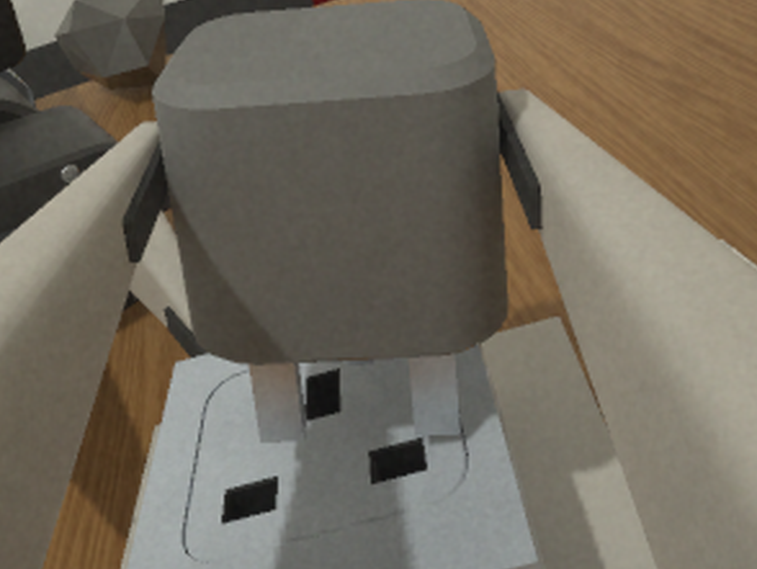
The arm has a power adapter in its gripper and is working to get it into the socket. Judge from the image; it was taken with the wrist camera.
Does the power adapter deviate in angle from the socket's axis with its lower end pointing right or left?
left

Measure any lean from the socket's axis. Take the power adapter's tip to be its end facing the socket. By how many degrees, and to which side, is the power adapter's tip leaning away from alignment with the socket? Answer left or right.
11.2 degrees, left

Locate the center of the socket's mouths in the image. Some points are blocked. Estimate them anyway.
(323, 429)

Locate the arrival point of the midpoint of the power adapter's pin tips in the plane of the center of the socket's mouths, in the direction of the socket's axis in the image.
(369, 406)

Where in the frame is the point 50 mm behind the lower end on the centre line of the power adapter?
(328, 80)

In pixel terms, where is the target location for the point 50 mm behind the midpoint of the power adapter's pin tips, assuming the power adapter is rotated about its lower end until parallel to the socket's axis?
(257, 94)

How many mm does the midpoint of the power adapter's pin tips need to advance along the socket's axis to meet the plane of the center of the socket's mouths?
4.4 mm

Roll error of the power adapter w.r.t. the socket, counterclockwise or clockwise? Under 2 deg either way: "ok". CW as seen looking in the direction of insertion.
clockwise

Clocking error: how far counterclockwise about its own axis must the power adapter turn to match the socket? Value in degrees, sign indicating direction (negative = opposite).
3.8

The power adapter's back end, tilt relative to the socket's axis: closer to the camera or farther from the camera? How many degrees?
closer, 2.8 deg

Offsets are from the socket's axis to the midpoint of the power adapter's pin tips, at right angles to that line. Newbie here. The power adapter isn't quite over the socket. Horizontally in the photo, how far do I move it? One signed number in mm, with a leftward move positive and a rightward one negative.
+7.9 mm

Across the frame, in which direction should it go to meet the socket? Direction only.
left

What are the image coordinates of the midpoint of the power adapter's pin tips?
(361, 383)

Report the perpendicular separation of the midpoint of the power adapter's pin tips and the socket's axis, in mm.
7.9 mm
